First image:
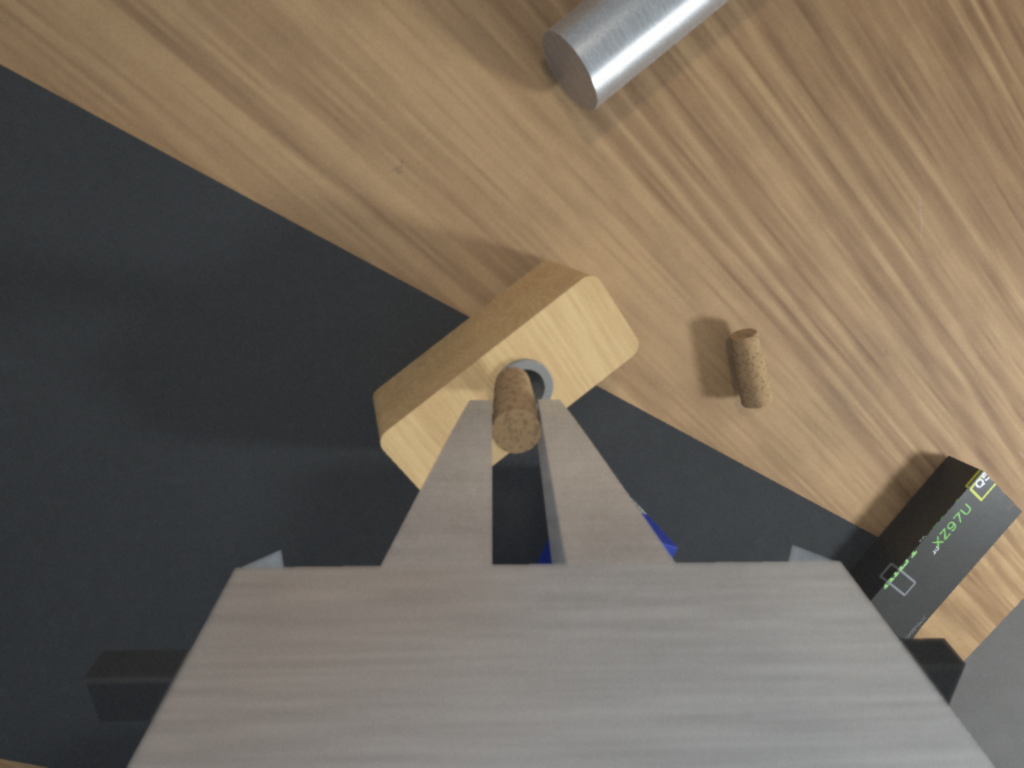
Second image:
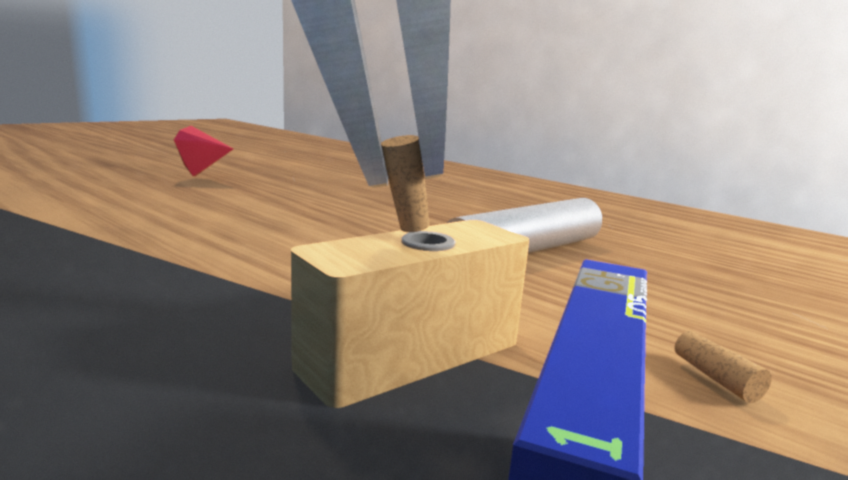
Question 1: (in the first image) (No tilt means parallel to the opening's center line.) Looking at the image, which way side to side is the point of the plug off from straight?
Right
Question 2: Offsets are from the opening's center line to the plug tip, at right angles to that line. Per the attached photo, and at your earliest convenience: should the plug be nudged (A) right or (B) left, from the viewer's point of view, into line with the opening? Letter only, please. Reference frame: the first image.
A
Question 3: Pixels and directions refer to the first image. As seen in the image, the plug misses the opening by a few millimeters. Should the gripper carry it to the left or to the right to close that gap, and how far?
To the right, 4.8 mm
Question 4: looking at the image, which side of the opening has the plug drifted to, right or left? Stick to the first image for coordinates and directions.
left
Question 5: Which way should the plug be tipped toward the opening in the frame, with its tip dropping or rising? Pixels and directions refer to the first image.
dropping
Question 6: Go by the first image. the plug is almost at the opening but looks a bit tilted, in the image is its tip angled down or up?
its tip is angled up.
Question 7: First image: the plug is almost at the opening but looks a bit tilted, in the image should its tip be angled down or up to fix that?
its tip should be angled down.
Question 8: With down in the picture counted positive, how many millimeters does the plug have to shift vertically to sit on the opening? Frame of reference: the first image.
3.4 mm
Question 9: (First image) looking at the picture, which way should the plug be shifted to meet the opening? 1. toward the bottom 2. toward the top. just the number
1
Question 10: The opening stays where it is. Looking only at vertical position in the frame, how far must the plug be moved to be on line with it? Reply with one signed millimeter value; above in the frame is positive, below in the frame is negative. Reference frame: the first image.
-3.4 mm
